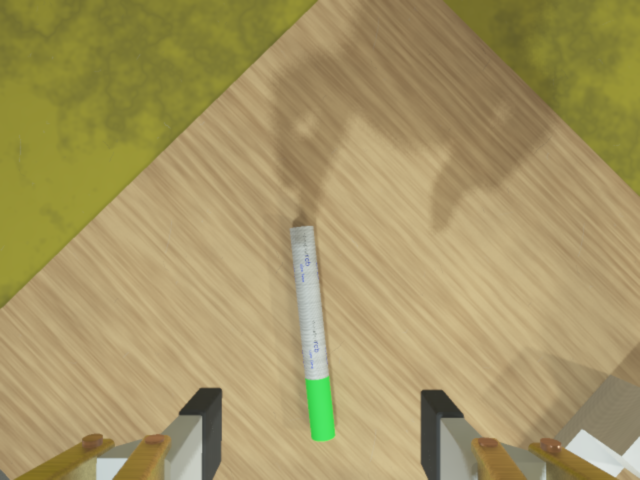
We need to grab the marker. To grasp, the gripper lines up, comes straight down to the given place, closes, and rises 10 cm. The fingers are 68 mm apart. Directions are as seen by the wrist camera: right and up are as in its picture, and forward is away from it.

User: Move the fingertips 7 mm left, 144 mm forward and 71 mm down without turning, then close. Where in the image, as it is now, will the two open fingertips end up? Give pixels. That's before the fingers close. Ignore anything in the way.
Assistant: [259, 438] and [359, 439]

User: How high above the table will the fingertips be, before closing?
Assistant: 4 mm

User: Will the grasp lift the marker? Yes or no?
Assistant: Yes

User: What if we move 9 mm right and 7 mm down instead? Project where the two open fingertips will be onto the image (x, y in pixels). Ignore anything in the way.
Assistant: [246, 444] and [444, 446]

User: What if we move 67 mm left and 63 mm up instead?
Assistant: [28, 241] and [225, 242]

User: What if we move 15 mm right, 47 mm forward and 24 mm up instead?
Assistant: [279, 328] and [430, 329]

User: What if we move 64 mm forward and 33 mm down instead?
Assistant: [251, 436] and [390, 437]

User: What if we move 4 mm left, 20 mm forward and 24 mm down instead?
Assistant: [222, 466] and [396, 467]

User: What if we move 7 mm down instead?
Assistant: [222, 446] and [420, 448]

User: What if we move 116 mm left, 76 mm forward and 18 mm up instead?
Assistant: [31, 328] and [162, 329]
